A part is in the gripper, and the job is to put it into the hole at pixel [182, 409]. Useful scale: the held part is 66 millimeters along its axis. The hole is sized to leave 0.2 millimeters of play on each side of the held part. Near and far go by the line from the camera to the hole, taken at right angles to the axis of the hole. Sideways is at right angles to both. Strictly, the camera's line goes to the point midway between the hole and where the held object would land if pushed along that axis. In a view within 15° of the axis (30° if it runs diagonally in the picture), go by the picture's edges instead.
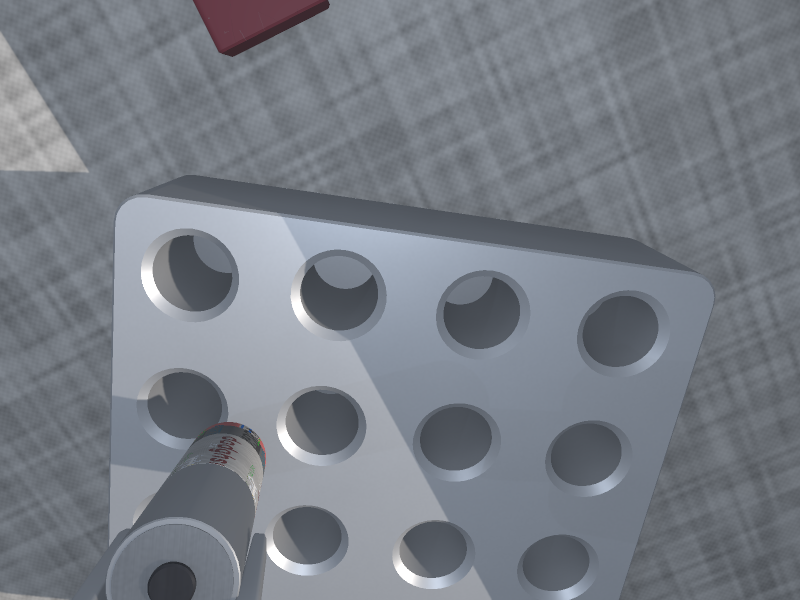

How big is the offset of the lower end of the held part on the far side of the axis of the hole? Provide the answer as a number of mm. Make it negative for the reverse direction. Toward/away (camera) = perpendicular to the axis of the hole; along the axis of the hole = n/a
2.0

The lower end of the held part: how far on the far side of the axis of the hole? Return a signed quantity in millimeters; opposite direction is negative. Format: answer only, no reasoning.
2.0

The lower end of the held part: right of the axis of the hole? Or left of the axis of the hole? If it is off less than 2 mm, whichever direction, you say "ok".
right

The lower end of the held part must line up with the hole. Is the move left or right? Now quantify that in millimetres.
left, 15.2 mm

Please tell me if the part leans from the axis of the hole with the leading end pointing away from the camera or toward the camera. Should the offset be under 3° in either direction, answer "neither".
away

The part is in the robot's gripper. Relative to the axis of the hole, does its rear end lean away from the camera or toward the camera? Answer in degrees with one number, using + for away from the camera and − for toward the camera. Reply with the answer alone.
-18

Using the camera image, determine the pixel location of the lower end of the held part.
[227, 459]

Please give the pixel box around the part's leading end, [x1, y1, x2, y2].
[188, 421, 266, 496]

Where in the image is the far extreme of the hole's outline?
[168, 439]

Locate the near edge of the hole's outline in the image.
[197, 379]

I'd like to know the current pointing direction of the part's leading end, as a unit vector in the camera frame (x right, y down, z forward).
[-0.13, -0.01, 0.99]

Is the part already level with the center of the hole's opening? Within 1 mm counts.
no

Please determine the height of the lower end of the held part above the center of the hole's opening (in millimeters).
8.6 mm

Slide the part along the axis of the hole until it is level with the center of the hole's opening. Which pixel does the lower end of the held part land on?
[235, 440]

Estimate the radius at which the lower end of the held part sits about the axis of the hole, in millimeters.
15.3 mm
